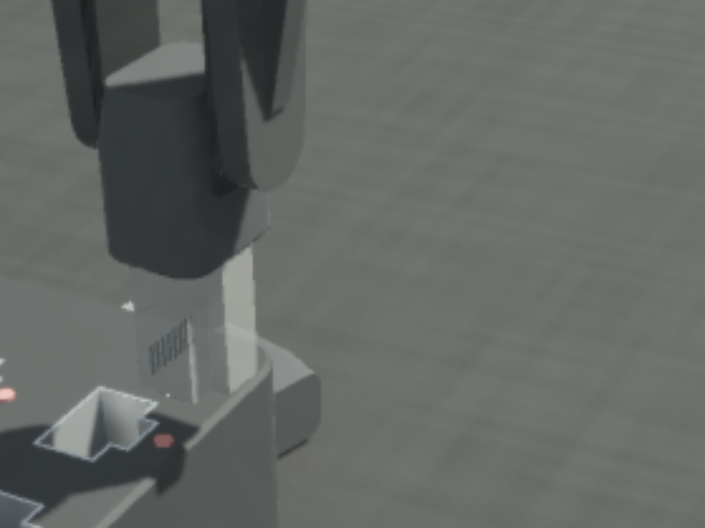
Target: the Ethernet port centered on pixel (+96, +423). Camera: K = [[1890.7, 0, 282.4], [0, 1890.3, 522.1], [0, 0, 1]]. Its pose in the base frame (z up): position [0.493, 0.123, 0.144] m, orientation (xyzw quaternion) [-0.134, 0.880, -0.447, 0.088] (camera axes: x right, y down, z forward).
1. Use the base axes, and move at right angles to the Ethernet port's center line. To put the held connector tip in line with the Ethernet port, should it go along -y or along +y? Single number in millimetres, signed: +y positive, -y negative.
1.0
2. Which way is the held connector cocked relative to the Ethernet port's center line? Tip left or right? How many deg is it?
0 degrees
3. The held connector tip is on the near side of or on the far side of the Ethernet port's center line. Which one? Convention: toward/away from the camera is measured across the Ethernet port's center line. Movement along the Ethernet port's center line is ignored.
near side
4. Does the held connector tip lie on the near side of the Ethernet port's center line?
yes
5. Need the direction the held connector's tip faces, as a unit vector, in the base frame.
[0.00, 0.00, -1.00]
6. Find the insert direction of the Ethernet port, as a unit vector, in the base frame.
[0.00, 0.00, -1.00]
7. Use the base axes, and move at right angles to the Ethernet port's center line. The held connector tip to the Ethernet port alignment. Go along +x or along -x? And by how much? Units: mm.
+x, 11.9 mm
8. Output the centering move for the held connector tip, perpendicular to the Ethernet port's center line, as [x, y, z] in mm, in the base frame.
[11.9, 1.0, 0.0]
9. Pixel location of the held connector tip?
(199, 371)
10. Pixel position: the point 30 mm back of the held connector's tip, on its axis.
(180, 99)
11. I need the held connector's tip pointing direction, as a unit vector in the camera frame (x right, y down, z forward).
[0.04, 0.81, 0.59]
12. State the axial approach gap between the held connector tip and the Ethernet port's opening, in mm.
7.7 mm
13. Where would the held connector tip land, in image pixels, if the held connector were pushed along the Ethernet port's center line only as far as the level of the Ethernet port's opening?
(204, 434)
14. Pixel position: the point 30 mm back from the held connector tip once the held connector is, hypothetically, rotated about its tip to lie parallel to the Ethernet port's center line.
(180, 99)
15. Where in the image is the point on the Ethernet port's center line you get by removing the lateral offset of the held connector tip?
(89, 361)
